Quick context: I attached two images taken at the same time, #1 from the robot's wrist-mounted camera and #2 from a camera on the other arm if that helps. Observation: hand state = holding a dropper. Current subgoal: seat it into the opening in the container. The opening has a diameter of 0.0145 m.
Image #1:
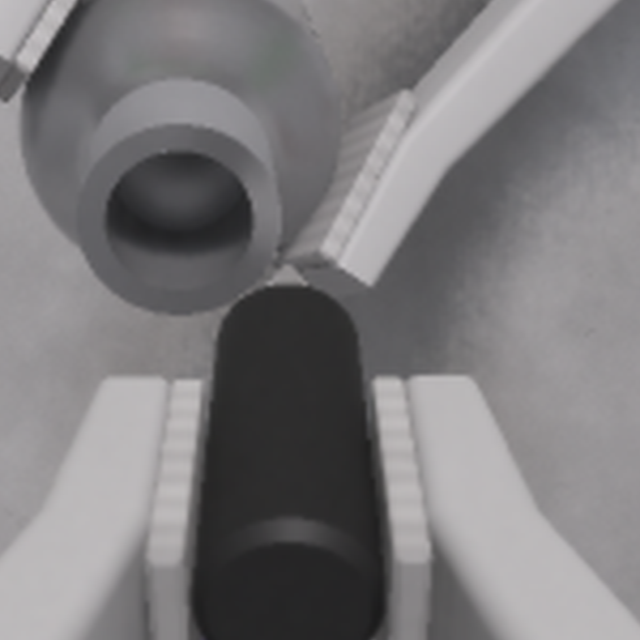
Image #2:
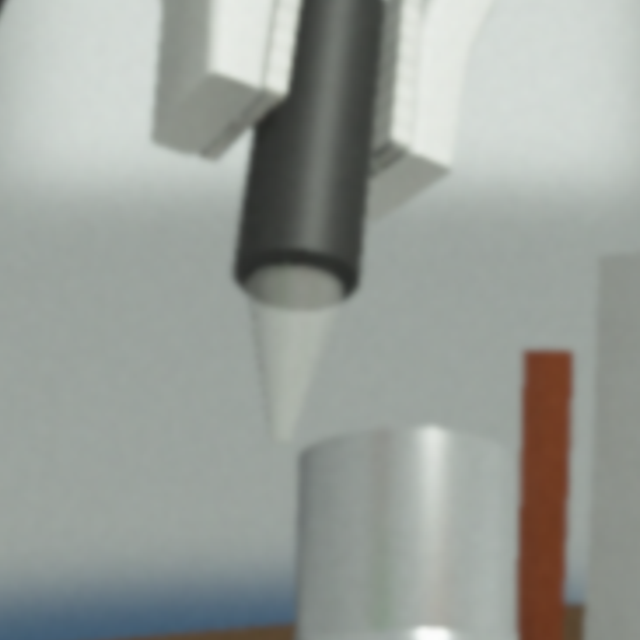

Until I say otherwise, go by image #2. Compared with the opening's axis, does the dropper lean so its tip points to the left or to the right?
Left
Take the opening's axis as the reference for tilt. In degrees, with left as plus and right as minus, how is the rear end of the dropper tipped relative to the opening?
-3°
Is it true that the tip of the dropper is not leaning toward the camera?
No
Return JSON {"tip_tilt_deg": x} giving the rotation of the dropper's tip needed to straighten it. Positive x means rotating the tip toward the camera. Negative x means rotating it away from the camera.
{"tip_tilt_deg": -2}
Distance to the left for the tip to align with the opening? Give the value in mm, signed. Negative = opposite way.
-12
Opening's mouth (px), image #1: (179,222)
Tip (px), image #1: (287,274)
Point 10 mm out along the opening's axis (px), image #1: (178,260)
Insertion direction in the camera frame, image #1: [-0.05, -0.51, 0.86]
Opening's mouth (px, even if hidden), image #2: (405,462)
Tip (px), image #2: (279,443)
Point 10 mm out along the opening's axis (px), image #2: (405,363)
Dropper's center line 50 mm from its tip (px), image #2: (325,29)
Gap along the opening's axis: 1 mm
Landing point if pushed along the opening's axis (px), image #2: (279,458)
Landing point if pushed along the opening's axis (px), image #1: (286,268)
